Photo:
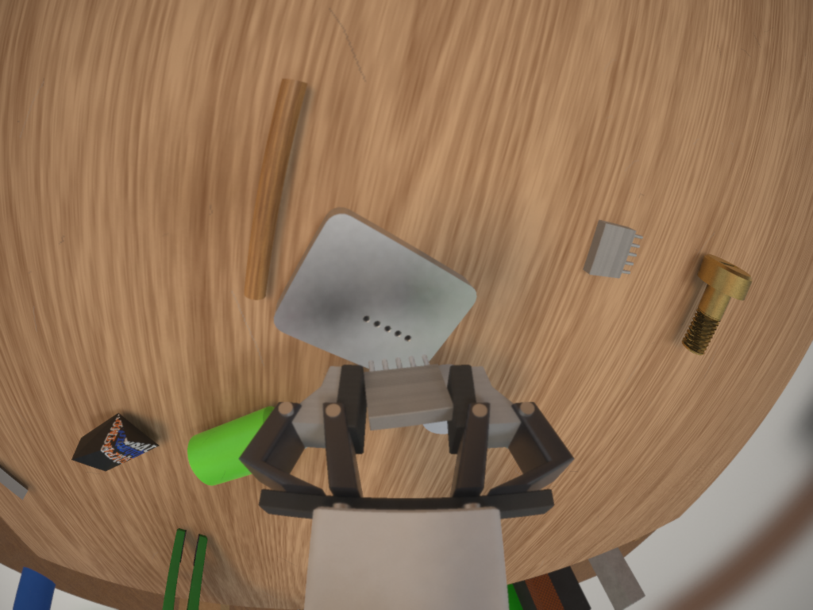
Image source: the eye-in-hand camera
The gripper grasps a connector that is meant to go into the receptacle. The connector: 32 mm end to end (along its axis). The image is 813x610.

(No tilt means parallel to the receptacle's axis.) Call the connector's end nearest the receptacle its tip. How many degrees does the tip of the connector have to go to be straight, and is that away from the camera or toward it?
1.7°, toward the camera

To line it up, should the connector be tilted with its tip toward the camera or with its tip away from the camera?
Tilt it 1.7° with its tip toward the camera.

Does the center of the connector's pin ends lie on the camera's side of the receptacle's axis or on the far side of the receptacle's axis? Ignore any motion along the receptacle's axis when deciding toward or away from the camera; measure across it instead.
Far side

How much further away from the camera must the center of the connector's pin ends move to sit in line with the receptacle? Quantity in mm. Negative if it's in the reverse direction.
-4.0

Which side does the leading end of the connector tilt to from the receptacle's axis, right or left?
Right

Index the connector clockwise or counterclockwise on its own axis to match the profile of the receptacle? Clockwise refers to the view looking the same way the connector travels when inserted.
Clockwise

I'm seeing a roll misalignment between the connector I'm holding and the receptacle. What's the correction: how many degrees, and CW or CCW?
35.4° CW

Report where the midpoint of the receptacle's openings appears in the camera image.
(387, 329)

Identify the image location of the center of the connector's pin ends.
(397, 359)

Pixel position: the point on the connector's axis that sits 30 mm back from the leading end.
(410, 415)

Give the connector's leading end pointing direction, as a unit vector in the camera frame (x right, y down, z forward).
[-0.15, -0.47, 0.87]

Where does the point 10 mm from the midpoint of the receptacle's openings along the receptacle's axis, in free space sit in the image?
(391, 342)

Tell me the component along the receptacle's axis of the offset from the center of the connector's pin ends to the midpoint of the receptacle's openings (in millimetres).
15.8 mm

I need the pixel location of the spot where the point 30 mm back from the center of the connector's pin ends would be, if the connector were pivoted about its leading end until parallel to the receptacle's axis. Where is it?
(415, 416)

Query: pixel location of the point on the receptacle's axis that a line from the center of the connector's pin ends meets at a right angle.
(394, 351)

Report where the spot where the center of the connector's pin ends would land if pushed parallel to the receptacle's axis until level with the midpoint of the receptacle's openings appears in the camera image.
(390, 336)
